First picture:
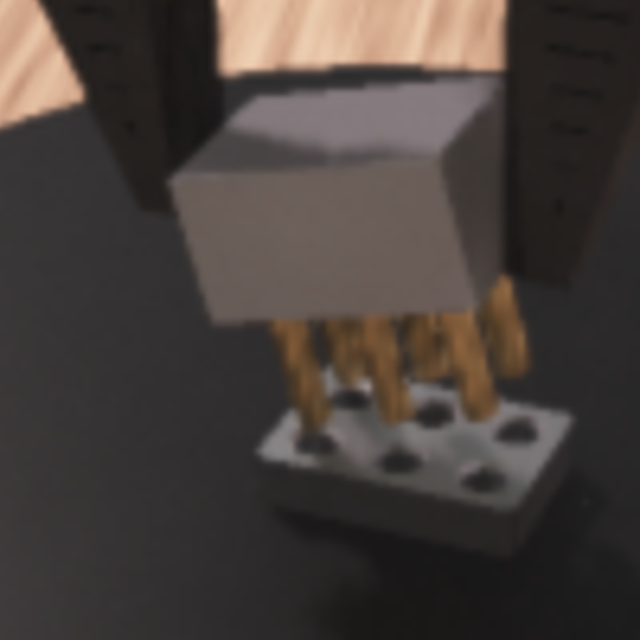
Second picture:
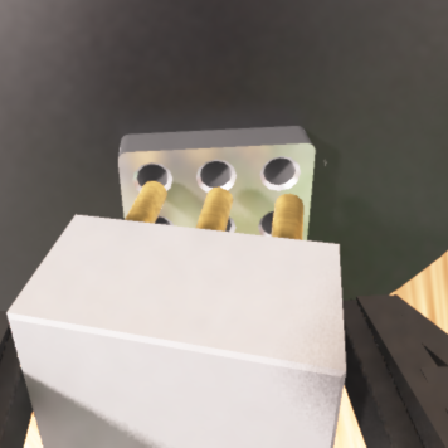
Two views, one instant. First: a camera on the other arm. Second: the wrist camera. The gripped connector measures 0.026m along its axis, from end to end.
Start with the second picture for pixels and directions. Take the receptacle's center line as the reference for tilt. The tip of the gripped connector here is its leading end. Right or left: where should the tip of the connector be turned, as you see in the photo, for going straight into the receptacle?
left
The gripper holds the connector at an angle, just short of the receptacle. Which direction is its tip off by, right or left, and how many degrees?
Right, 14.7 degrees
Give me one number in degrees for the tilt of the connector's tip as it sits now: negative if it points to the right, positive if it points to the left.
-14.7°
